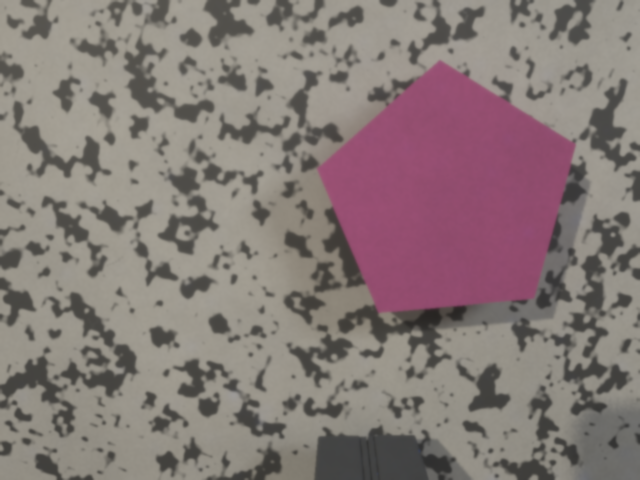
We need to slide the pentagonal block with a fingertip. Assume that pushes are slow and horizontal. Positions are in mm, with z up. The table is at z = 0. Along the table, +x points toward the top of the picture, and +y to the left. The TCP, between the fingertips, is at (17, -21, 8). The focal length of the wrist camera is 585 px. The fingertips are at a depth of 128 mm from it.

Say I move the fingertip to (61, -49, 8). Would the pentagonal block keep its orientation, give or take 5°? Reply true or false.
false

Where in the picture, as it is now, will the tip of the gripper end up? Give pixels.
(501, 266)

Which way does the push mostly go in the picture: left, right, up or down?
up

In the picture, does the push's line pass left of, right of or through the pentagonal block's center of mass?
Right of it
